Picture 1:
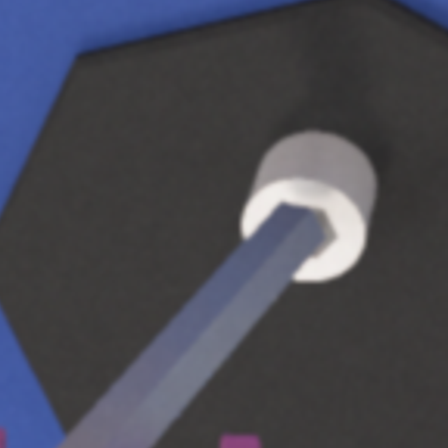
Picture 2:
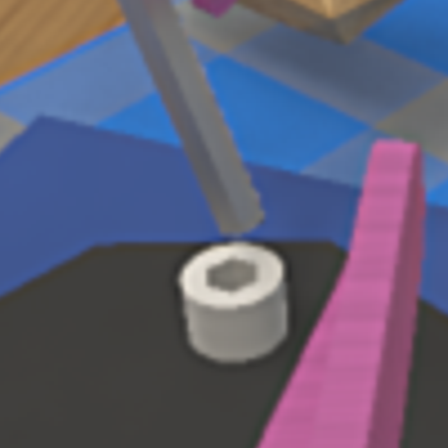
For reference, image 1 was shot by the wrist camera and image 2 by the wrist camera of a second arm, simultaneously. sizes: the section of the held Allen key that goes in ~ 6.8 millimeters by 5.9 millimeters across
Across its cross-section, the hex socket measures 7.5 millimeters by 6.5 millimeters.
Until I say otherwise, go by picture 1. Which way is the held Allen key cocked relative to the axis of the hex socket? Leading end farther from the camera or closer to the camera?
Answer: closer
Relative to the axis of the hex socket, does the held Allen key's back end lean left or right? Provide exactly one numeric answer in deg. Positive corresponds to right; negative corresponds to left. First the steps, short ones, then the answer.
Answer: Leading end at [297, 226]
30 mm back along its center line: [144, 402]
If it were straight, that would be at [238, 426]
The difference has a component of 98.0 px left
At about 11.53 px/mm, that's 98.0 / 11.53 = 8.5 mm
Its back end leans asin(8.5 / 30) = 16° that way, so its leading end points right
Answer: -16
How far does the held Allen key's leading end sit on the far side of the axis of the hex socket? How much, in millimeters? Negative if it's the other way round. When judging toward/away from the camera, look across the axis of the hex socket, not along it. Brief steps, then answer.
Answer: Picture 1: leading end at [297, 226], hex socket at [303, 231]
Picture 2: leading end at [243, 223], hex socket at [232, 275]
Let g be the gap along the axis, d the offset away from picture 1's camera, and s the offset to the right in picture 1
s ≈ -0.7 mm
In picture 1 it looks -0.3 mm out along the axis: 0.59 g + 0.81 d = -0.3
In picture 2 it looks 6.5 mm out along the axis: 0.79 g - 0.47 d - 0.4 s = 6.5
Solving: g = 5.3 mm, d = -4.3 mm
Answer: -4.3
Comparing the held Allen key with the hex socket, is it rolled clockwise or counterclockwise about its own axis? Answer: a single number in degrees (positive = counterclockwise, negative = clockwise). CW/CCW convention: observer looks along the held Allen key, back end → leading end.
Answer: 5
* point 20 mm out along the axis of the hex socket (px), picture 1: [268, 351]
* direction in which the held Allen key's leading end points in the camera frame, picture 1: [0.53, -0.60, 0.60]
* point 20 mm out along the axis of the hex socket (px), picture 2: [216, 148]
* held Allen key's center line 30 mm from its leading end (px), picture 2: [155, 23]
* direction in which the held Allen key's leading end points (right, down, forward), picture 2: [0.26, 0.83, 0.48]
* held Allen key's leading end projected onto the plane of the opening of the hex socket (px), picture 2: [247, 255]
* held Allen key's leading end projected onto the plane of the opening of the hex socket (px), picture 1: [306, 197]
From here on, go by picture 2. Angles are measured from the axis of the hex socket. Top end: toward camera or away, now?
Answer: away
